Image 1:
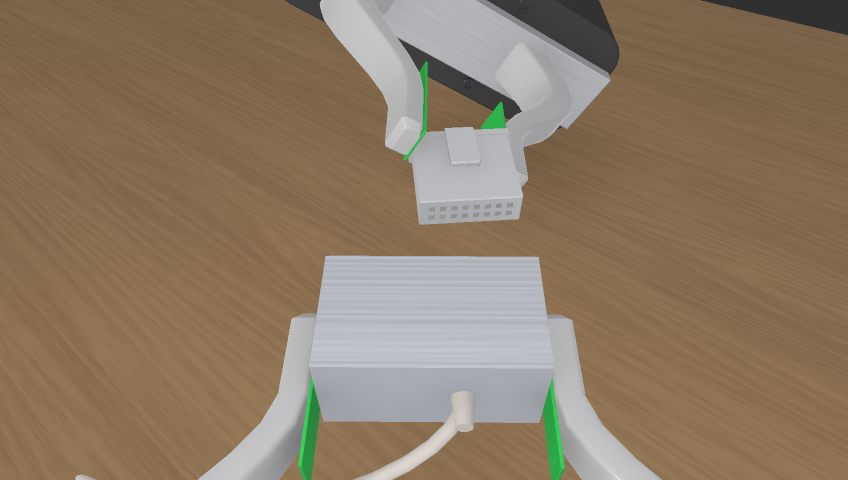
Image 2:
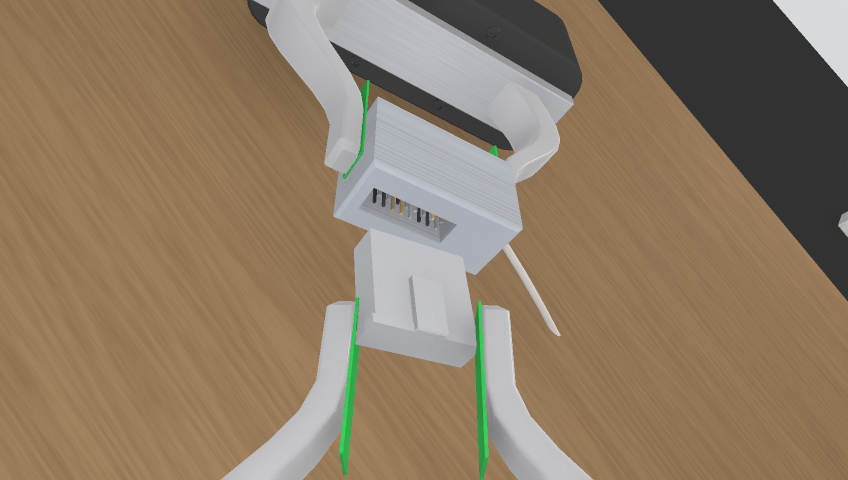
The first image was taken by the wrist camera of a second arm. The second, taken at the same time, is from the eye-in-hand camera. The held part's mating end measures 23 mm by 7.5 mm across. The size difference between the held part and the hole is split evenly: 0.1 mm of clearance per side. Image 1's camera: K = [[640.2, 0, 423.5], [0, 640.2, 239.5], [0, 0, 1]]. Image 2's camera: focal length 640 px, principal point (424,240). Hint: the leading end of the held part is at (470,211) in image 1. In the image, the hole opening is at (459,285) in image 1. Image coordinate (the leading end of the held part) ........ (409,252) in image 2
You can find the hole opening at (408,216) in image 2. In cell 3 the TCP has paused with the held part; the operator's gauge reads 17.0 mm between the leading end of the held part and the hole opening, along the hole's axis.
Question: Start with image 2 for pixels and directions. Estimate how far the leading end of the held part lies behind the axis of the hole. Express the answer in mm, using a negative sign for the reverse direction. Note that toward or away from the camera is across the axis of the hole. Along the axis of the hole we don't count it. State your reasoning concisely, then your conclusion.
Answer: Image 2: leading end at (409,252), hole at (408,216)
Image 1: leading end at (470,211), hole at (459,285)
Let g be the gap along the axis, d the offset away from image 2's camera, and s the offset to the right in image 2
s ≈ 0.2 mm
In image 2 it looks 7.7 mm out along the axis: 0.69 g + 0.72 d = 7.7
In image 1 it looks 16.4 mm out along the axis: 0.79 g - 0.51 d + 0.34 s = 16.4
Solving: g = 17.0 mm, d = -5.6 mm
=> -5.6
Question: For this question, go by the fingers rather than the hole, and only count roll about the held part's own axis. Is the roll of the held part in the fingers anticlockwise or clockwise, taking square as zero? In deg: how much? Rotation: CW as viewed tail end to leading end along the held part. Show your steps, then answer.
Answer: Across its leading end, its midline runs from (361,237) to (453,265)
Square in the fingers, that would run from (356,255) to (461,249)
So it's rolled about 30° clockwise
=> 30° clockwise
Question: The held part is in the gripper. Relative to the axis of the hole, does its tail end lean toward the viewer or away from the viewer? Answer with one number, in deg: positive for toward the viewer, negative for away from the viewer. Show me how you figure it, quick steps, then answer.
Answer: Leading end at (409,252)
20 mm back along its center line: (418,329)
If it were straight, that would be at (409,327)
The difference has a component of 3.0 px away from the viewer
At about 3.03 px/mm, that's 3.0 / 3.03 = 1.0 mm
Its tail end leans asin(1.0 / 20) = 3° that way, so its leading end points toward the viewer
=> -3
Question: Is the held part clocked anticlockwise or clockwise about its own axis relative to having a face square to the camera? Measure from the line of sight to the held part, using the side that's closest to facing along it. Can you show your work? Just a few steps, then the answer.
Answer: Across its leading end, its midline runs from (361,237) to (453,265)
Square to the camera, that would run from (356,258) to (461,246)
So it's rolled about 34° clockwise
=> Clockwise
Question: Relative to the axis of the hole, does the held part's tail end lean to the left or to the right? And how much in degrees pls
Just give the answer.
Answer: 5° right
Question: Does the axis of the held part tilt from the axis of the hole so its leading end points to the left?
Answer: Yes
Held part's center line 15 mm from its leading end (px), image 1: (462,166)
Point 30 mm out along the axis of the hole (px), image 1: (456,187)
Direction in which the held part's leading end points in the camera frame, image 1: [0.09, 0.74, -0.66]
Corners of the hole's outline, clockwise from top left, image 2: (373,187), (457,224), (439,243), (358,208)
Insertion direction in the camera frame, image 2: [-0.01, -0.72, 0.69]
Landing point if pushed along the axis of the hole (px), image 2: (409,199)
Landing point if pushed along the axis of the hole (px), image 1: (473,270)
